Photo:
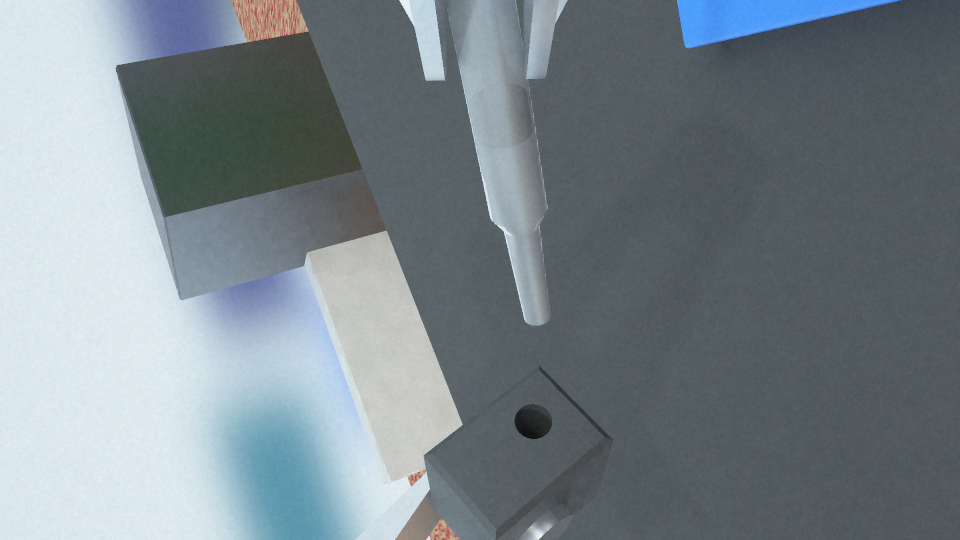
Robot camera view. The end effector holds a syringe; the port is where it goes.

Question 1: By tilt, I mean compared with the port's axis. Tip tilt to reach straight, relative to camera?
16° away from the camera.

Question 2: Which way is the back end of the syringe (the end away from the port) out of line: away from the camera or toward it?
Away from the camera

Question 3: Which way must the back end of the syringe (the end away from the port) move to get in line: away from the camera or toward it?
Toward it

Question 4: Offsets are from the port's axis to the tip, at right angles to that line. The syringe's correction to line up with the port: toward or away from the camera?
Toward

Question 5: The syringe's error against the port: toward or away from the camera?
Away

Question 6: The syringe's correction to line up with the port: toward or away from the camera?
Toward

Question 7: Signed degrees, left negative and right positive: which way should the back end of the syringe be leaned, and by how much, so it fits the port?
+11°

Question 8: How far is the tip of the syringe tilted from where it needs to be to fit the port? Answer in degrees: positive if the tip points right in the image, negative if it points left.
+11°
